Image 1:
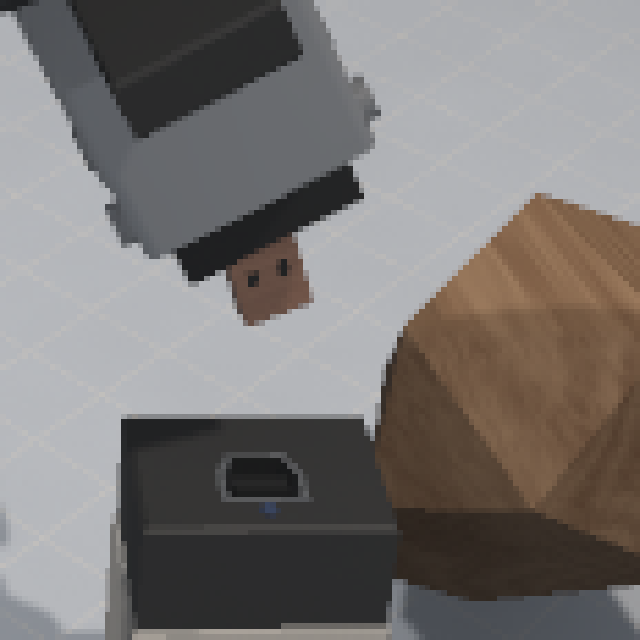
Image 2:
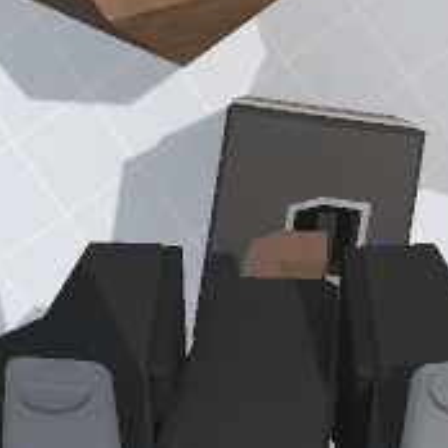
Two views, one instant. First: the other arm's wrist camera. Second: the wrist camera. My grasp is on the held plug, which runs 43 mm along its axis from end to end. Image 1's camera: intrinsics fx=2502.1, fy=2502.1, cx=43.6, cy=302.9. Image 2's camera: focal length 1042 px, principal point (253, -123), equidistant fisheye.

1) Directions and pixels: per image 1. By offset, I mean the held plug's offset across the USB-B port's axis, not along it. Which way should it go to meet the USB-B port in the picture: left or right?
Right
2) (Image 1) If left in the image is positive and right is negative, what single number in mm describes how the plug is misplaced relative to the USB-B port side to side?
+0.7 mm
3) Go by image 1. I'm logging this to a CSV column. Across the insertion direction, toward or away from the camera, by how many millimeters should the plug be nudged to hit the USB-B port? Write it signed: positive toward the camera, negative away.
3.8
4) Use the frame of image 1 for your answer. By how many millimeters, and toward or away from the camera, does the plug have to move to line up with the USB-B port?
3.8 mm toward the camera.
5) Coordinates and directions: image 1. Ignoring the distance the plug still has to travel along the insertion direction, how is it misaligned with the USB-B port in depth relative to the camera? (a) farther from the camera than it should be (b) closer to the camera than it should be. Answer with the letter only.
a
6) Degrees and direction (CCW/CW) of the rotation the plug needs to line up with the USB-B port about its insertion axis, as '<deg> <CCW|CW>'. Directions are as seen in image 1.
8 CW
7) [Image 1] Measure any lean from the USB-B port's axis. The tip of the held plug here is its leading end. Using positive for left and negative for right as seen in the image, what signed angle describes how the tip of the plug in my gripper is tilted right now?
-19°
